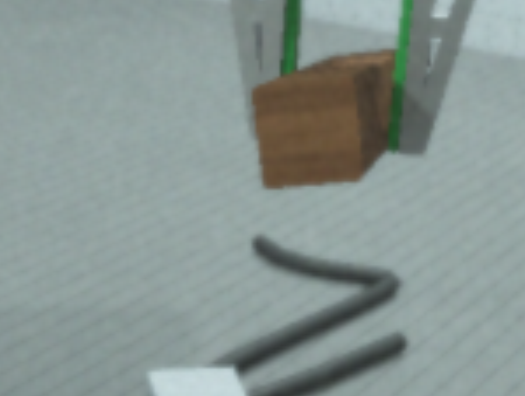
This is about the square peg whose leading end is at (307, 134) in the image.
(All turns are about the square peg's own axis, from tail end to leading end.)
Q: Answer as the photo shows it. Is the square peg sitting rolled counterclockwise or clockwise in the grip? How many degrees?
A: 11° counterclockwise

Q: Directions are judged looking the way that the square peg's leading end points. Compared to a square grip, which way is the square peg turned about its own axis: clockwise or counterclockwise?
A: Clockwise

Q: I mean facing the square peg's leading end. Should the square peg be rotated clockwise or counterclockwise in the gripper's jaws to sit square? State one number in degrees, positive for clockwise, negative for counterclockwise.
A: 11
